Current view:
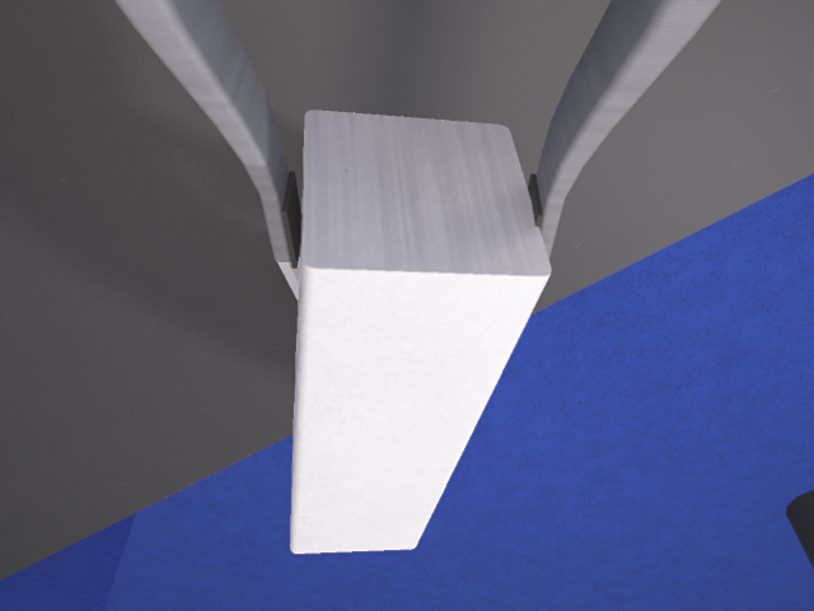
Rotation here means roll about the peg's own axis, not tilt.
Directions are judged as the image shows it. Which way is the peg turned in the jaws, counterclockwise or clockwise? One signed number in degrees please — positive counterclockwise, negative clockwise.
6
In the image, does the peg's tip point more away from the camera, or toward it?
away
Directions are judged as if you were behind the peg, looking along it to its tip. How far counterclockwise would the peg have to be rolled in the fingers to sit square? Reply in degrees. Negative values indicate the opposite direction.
-6
